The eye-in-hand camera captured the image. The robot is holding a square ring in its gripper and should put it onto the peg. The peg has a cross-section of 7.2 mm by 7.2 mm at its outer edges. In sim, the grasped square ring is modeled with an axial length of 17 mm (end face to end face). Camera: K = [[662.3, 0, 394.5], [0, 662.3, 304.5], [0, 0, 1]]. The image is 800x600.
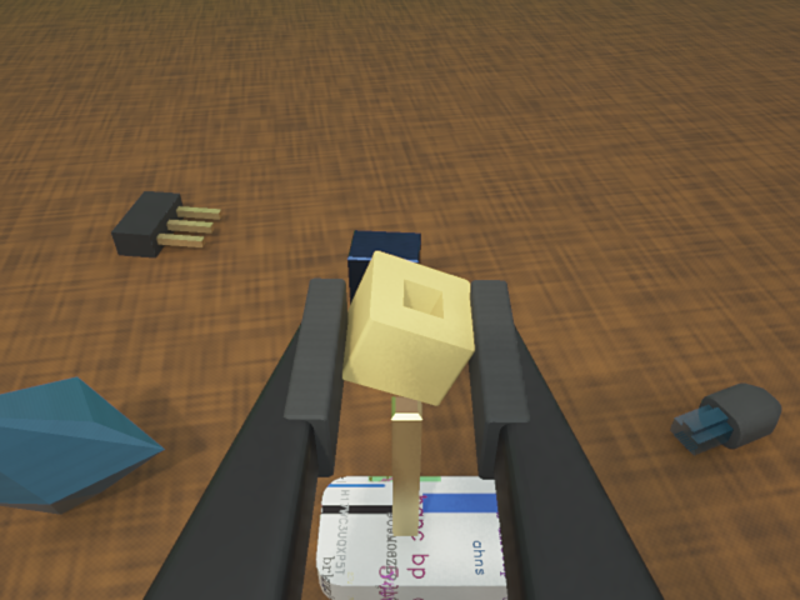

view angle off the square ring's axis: 48.5°
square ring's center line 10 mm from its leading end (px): (409, 324)
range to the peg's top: 15.9 cm
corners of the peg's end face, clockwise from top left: (395, 397), (417, 397), (417, 413), (395, 413)

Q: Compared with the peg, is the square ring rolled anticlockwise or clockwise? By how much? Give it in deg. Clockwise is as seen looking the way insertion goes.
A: 1.1° clockwise

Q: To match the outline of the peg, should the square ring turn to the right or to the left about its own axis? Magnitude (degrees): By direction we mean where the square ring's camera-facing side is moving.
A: 1.1° right
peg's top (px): (406, 405)
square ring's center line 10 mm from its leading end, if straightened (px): (391, 321)

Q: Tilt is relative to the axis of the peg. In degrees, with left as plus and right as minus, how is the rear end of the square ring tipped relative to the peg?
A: -21.6°

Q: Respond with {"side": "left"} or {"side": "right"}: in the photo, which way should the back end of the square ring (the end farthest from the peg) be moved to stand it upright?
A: {"side": "left"}
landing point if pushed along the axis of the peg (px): (392, 415)
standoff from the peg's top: 19.4 mm

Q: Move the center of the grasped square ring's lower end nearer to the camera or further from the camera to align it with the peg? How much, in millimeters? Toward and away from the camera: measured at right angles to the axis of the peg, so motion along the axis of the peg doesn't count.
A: 3.1 mm further

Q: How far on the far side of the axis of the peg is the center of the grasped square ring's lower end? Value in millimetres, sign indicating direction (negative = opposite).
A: -3.1
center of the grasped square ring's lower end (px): (391, 356)

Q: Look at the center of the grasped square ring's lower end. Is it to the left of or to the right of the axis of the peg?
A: left

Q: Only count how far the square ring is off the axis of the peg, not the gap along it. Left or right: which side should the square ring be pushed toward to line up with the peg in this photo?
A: right
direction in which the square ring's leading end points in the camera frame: [-0.36, 0.70, 0.61]
